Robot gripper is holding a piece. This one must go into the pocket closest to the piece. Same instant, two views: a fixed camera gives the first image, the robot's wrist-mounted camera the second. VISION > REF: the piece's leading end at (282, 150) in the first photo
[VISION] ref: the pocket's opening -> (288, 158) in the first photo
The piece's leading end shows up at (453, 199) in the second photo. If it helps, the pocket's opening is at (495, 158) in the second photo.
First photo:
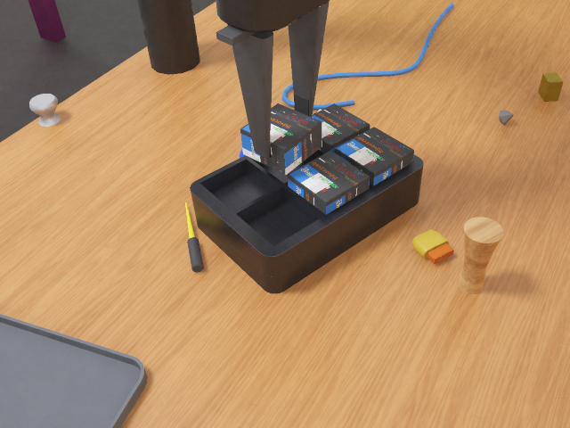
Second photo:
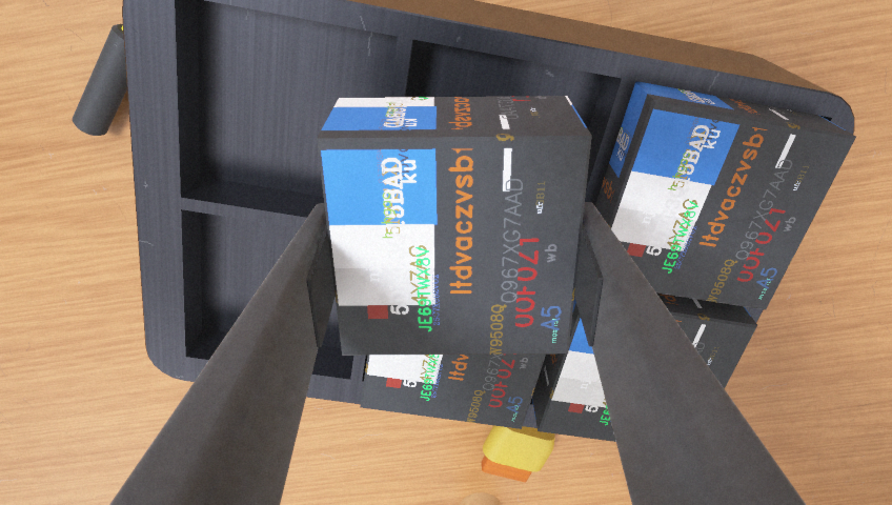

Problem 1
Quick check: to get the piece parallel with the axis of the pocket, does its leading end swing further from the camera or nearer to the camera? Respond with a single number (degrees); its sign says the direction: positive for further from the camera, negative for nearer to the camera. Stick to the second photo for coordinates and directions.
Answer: 0
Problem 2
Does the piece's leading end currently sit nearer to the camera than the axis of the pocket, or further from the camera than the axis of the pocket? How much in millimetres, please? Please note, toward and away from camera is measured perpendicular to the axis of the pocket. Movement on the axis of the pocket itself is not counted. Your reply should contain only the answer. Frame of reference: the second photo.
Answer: Further, 2.6 mm
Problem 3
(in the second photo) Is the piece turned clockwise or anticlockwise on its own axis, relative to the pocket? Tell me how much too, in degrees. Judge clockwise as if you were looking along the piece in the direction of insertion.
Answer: Anticlockwise, 11 deg
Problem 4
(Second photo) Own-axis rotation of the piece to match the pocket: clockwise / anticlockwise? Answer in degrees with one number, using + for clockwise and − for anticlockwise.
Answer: +11
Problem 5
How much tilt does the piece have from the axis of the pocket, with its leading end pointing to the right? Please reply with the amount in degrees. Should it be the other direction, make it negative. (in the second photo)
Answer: 0
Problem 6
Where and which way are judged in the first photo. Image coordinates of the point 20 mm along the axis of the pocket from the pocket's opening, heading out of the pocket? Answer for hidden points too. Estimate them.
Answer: (287, 140)
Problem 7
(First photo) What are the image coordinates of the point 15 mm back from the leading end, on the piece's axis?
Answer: (281, 136)
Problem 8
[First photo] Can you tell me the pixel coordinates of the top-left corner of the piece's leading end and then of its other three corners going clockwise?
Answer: (244, 154), (279, 129), (321, 147), (286, 174)
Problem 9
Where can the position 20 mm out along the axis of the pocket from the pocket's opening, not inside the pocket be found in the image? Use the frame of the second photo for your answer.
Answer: (501, 190)
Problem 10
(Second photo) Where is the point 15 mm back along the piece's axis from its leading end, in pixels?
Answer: (454, 228)
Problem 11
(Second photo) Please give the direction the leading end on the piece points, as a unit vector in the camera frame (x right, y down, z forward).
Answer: [0.00, -0.49, 0.87]
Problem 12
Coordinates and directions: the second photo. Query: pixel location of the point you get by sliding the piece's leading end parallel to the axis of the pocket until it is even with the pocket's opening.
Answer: (452, 173)
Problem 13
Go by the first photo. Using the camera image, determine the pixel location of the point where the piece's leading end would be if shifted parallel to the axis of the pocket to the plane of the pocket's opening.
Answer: (283, 165)
